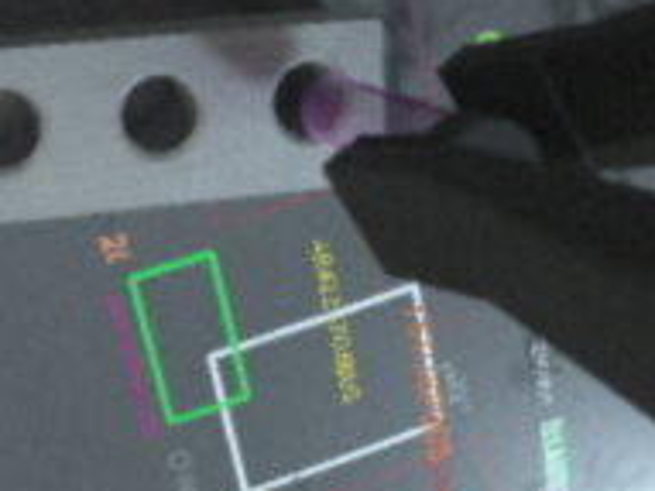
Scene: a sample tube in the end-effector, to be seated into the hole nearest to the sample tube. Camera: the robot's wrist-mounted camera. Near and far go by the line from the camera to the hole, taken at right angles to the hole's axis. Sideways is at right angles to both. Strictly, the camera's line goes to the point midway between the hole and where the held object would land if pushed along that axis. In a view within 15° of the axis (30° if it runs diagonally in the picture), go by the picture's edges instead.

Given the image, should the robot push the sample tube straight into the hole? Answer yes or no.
No. Shift the sample tube 1 mm nearer to the camera. Then slide it straight in.
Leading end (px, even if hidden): [333, 108]
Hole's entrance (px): [311, 101]
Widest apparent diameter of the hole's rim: 77 px
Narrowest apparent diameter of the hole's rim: 71 px
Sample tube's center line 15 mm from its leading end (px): [363, 121]
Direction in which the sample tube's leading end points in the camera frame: [-0.17, -0.19, 0.97]
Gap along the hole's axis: 9 mm
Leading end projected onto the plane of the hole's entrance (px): [318, 102]
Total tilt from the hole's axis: 0°
